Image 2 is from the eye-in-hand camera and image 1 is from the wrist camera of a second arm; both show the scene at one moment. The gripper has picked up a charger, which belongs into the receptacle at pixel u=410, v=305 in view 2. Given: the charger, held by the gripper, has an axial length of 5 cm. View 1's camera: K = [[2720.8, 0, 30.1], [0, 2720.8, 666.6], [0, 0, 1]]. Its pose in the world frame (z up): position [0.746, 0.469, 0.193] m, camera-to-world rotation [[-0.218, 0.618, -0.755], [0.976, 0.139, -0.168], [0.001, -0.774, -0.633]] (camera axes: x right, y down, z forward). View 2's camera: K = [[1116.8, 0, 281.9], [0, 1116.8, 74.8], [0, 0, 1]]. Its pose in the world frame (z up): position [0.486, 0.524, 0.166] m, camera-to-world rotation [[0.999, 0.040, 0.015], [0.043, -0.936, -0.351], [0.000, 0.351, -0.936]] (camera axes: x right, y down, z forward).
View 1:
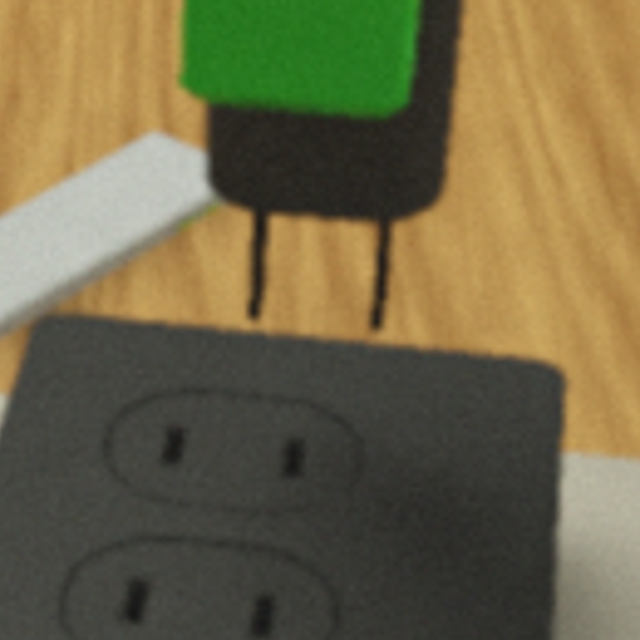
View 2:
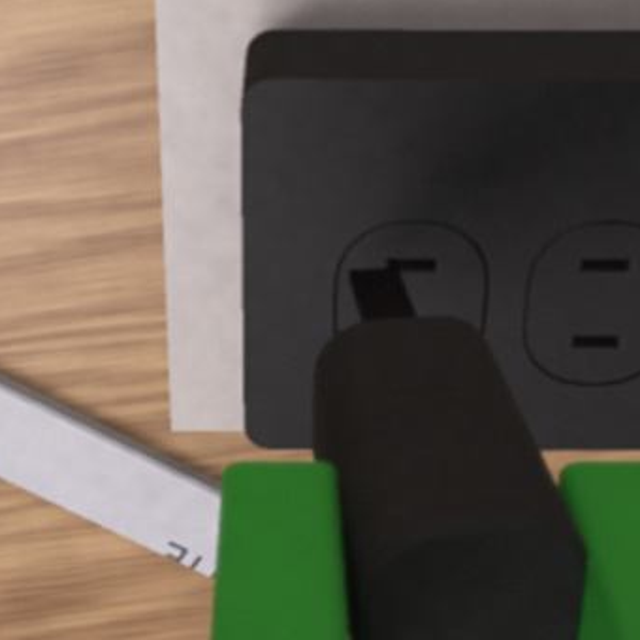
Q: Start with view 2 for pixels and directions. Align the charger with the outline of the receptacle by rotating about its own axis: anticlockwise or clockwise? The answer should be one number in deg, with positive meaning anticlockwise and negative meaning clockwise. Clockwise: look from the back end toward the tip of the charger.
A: 0
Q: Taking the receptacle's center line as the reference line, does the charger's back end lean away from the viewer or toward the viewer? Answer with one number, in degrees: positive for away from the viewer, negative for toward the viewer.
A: 1
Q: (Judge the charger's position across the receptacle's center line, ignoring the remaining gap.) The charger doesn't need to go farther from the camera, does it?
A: Yes, it does.
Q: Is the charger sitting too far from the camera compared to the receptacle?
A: No
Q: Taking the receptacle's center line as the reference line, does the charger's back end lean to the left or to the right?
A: right
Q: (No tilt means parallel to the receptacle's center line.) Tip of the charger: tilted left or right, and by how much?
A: Left by 6°
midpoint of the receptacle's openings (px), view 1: [233, 450]
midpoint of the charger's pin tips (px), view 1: [317, 310]
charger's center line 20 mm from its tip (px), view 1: [327, 150]
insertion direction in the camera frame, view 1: [0.00, 0.77, 0.63]
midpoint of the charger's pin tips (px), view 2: [371, 314]
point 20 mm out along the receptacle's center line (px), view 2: [427, 390]
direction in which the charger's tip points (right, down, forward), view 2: [-0.11, -0.35, 0.93]
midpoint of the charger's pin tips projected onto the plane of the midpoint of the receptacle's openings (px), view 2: [363, 260]
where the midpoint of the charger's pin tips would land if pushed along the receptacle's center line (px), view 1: [308, 421]
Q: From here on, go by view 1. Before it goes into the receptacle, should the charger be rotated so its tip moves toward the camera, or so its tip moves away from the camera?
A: It should be rotated so its tip moves toward the camera.
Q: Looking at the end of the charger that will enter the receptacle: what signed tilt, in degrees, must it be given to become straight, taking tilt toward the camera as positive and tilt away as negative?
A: 6°
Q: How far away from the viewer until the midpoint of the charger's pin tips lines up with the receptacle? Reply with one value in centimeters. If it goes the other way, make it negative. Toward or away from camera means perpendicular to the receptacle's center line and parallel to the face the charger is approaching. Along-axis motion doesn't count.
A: -0.6
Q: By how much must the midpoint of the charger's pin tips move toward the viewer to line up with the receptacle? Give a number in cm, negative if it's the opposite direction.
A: 0.6
